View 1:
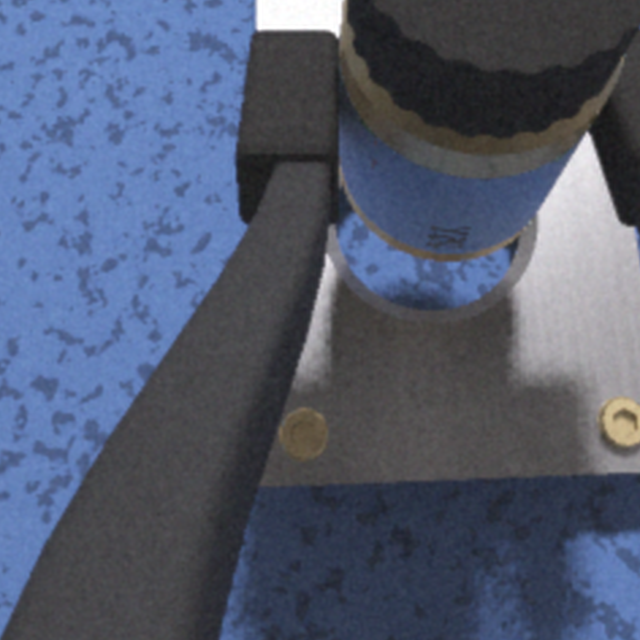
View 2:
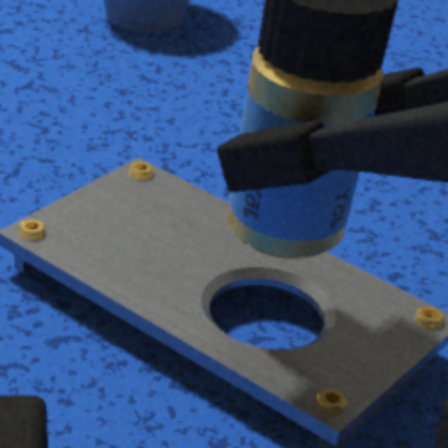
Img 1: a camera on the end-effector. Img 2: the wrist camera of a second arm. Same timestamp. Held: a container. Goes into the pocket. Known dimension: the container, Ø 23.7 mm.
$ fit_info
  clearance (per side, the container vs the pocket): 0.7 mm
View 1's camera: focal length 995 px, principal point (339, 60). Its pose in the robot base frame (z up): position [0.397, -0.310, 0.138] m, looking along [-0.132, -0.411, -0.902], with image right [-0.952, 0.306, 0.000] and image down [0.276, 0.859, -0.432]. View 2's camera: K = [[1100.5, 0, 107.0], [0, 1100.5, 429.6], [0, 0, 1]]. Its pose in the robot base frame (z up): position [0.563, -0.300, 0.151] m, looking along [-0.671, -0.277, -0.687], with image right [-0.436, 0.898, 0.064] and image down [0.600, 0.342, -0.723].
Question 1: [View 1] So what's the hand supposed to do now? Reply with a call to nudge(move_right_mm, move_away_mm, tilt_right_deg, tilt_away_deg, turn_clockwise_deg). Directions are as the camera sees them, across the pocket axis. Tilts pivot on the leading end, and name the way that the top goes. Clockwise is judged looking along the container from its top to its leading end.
nudge(0.0, 0.0, 0, 0, 0)

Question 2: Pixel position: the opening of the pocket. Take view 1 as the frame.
(428, 213)

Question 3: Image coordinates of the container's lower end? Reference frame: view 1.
(442, 164)

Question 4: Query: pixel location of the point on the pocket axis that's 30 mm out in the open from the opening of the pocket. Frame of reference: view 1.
(452, 129)

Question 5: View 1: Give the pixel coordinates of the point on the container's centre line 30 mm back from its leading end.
(474, 50)

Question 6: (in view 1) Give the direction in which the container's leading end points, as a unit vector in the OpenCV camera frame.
[0.00, 0.43, 0.90]

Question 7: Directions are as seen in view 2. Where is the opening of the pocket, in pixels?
(268, 306)

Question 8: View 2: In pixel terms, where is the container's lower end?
(283, 231)

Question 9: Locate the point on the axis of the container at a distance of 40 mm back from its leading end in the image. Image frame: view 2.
(322, 39)

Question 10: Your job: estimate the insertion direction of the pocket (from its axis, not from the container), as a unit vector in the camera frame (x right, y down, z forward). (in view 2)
[-0.06, 0.72, 0.69]

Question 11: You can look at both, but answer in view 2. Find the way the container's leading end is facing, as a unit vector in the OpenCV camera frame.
[-0.06, 0.72, 0.69]

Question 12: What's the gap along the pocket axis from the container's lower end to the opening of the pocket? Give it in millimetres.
19 mm

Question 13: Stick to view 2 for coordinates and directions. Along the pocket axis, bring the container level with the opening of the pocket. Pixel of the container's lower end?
(268, 306)

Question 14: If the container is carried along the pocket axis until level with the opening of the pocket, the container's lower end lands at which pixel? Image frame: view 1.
(428, 213)

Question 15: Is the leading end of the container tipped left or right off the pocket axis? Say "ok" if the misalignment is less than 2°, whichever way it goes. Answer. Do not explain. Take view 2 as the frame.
ok

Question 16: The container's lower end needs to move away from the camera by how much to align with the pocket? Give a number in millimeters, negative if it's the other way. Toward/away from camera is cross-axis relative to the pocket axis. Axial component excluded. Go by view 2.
0
